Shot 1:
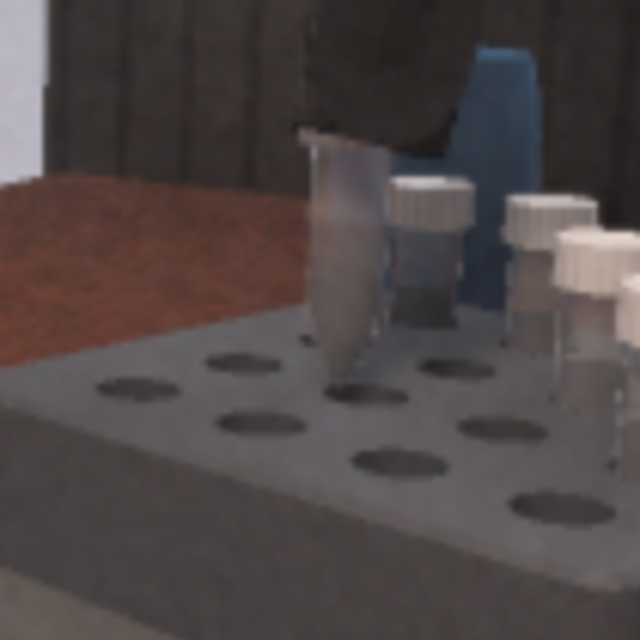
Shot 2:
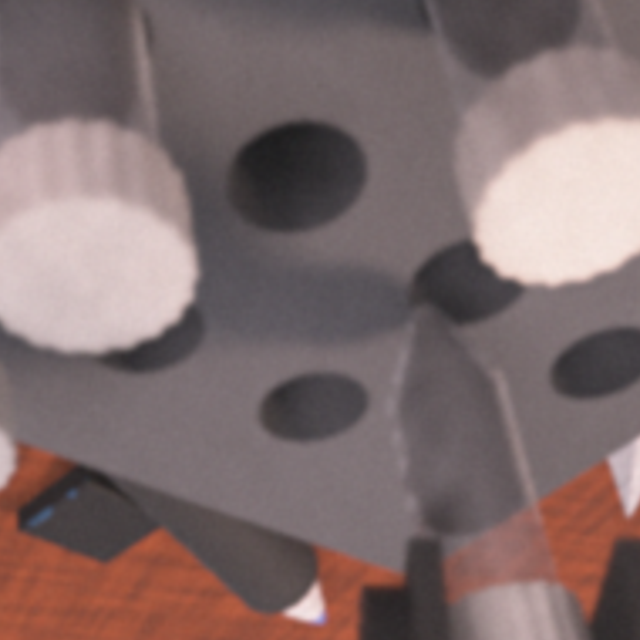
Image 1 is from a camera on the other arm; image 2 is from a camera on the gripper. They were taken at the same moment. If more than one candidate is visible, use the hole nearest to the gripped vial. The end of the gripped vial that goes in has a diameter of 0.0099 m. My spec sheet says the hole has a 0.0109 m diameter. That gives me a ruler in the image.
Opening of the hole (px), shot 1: (365, 395)
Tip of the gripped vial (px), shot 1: (338, 385)
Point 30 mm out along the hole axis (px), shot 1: (380, 157)
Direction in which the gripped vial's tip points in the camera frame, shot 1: [-0.02, 0.97, 0.25]
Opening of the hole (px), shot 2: (469, 283)
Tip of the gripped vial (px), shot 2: (425, 313)
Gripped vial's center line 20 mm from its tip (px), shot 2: (471, 502)
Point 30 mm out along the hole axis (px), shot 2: (553, 583)
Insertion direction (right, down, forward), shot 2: [-0.15, -0.87, 0.46]
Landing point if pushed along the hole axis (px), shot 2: (425, 312)
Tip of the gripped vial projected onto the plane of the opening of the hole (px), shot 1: (338, 386)
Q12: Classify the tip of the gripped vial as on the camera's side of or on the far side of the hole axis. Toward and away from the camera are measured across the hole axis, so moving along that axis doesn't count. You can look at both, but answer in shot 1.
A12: Far side
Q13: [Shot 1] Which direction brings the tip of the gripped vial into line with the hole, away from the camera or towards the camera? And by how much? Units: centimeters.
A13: 0.3 cm towards
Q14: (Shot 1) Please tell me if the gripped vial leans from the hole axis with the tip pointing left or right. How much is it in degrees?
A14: 0 deg
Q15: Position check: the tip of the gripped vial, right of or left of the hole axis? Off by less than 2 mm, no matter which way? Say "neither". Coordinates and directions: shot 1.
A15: Left
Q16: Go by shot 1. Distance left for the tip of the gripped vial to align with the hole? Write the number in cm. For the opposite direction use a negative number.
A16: -0.3
